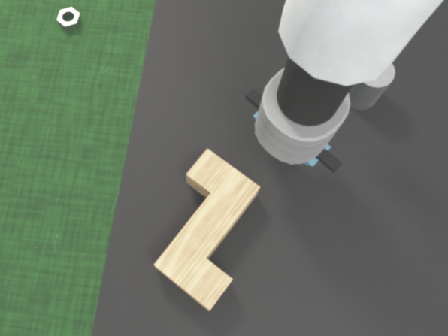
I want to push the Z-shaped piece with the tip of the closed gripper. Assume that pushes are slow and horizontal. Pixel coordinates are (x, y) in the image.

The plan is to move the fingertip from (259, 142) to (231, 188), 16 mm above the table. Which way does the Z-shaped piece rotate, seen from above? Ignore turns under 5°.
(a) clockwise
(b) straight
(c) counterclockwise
b
